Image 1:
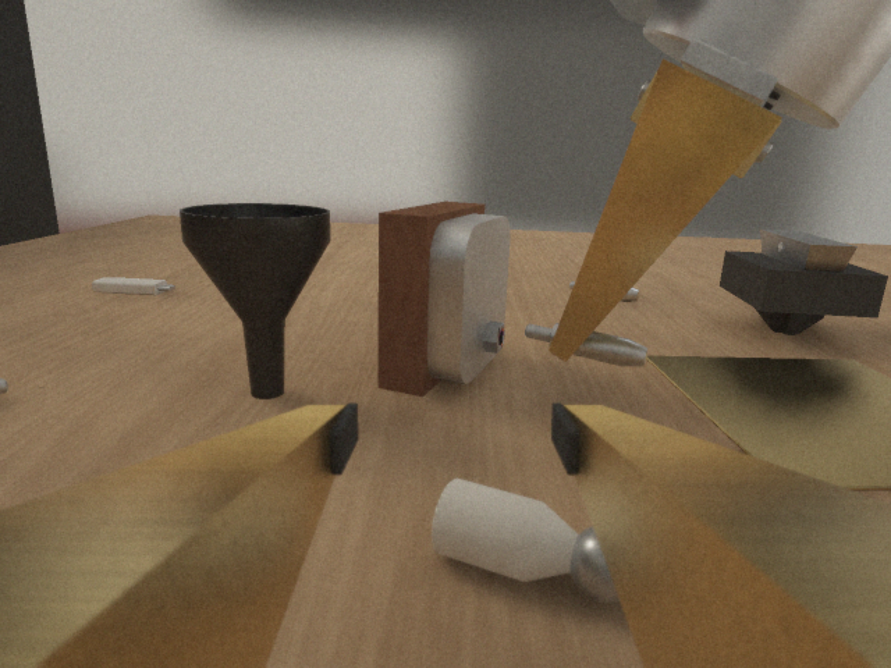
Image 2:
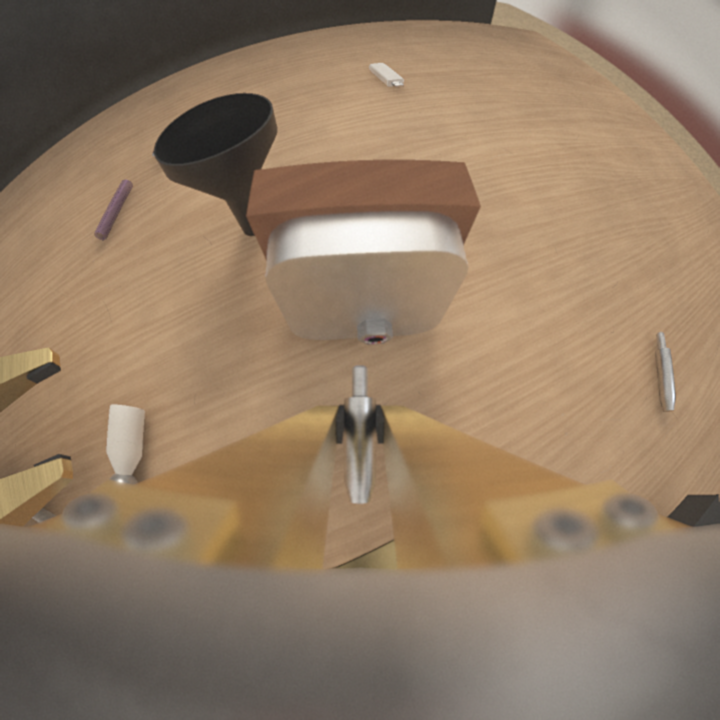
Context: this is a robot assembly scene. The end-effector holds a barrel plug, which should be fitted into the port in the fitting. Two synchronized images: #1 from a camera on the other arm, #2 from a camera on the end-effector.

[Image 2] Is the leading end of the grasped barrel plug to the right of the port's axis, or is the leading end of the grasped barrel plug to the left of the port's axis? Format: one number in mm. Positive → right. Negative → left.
-6.2
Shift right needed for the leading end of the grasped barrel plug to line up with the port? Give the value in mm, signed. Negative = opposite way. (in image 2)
6.2
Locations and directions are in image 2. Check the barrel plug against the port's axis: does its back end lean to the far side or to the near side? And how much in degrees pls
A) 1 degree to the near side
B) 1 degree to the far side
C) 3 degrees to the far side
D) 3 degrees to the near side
C
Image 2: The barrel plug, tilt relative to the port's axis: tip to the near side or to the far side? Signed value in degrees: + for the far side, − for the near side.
-3
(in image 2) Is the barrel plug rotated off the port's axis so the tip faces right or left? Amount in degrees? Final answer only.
4 degrees right
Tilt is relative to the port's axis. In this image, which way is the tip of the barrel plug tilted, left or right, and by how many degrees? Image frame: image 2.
Right, 4 degrees
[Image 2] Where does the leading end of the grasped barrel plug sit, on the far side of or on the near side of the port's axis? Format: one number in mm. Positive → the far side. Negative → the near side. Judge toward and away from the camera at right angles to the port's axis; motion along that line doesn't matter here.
-7.2
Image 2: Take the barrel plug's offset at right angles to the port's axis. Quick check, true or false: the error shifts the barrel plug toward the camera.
True
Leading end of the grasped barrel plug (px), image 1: [526, 330]
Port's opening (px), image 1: [501, 338]
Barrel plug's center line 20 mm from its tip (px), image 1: [576, 341]
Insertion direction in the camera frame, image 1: [-0.93, -0.14, 0.34]
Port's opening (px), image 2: [375, 339]
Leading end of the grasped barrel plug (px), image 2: [359, 366]
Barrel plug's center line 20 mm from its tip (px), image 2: [359, 425]
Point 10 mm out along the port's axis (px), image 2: [377, 365]
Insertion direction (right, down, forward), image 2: [-0.06, -0.96, 0.28]
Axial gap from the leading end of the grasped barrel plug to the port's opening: 11.7 mm
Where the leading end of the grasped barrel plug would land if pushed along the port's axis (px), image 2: [357, 334]
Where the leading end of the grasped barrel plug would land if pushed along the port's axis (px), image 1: [497, 325]
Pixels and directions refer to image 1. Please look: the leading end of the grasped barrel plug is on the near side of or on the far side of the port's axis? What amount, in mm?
8.3 mm to the near side
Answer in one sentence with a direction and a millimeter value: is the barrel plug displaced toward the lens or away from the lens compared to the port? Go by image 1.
It is displaced 8.3 mm toward the lens.
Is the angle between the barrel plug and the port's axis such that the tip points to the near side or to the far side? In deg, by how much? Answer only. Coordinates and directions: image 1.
2 degrees to the far side
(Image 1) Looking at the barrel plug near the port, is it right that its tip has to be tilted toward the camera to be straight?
Yes
